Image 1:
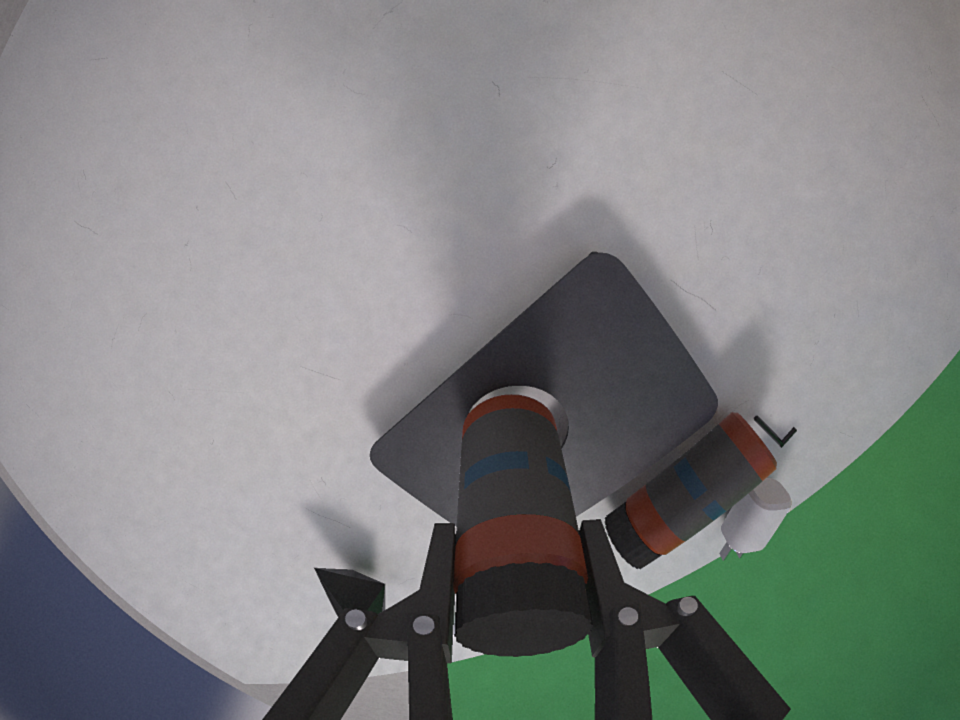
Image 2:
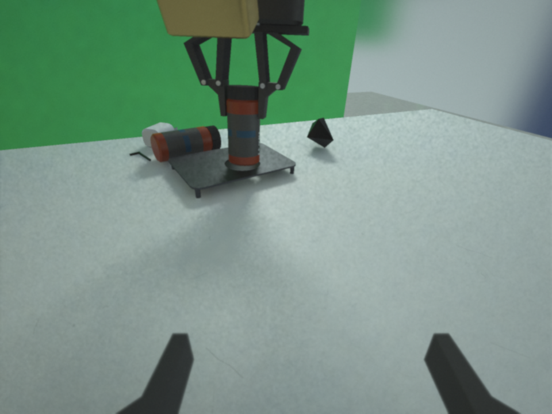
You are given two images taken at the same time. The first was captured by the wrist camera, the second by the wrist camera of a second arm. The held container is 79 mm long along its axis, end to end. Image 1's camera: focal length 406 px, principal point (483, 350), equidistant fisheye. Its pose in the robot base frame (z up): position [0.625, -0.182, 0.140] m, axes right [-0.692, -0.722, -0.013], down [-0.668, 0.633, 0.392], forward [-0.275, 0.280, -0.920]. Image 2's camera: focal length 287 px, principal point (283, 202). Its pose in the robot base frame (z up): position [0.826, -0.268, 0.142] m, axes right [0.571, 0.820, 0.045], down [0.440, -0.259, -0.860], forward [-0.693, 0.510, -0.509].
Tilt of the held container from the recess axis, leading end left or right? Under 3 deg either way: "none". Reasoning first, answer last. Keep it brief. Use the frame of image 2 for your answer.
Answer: Leading end at (244, 161)
50 mm back along its center line: (243, 115)
If it were straight, that would be at (243, 116)
The difference has a component of 0.7 px right
At about 0.98 px/mm, that's 0.7 / 0.98 = 0.7 mm
Its rear end leans asin(0.7 / 50) = 1° that way, so its leading end points left
Answer: none
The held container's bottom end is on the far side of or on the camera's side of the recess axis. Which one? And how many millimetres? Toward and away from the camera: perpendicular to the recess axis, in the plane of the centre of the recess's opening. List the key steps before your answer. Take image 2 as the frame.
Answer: Image 2: leading end at (244, 161), recess at (242, 163)
Image 1: leading end at (509, 429), recess at (516, 432)
Let g be the gap along the axis, d the offset away from image 2's camera, and s the offset to the right in image 2
s ≈ 1.9 mm
In image 2 it looks 1.6 mm out along the axis: 0.92 g + 0.39 d = 1.6
In image 1 it looks -1.4 mm out along the axis: 0.57 g + 0.81 d + 0.13 s = -1.4
Solving: g = 3.7 mm, d = -4.6 mm
Answer: camera's side, 4.6 mm
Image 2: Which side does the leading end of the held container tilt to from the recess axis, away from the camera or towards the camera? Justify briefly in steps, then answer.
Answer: If it were straight, the held container would be seen about 67° from end-on
It's seen about 73° from end-on
Its rear end leans 73 - 67 = 6° away from the camera, so its leading end points towards the camera
Answer: towards
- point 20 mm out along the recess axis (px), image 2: (242, 146)
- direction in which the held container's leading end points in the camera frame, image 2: [-0.05, 0.90, 0.42]
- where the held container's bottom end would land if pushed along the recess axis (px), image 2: (244, 164)
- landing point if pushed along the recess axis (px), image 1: (508, 423)
